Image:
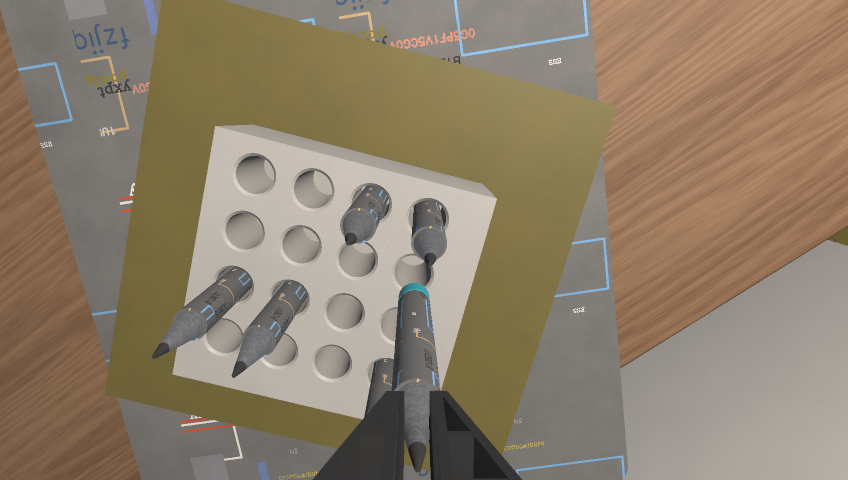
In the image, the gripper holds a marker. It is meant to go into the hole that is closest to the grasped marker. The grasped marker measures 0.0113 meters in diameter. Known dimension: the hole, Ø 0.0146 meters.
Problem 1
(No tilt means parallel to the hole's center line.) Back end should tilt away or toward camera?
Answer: away

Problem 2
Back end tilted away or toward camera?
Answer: toward

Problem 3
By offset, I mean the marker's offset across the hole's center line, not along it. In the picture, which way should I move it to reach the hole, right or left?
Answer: left

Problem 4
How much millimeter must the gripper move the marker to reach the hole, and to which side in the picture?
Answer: 0.8 mm to the left

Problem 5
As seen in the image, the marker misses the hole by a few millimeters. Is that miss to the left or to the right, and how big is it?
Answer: To the right, 0.8 mm

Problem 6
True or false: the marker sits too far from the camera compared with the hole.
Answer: True

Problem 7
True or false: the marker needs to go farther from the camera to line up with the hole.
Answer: False
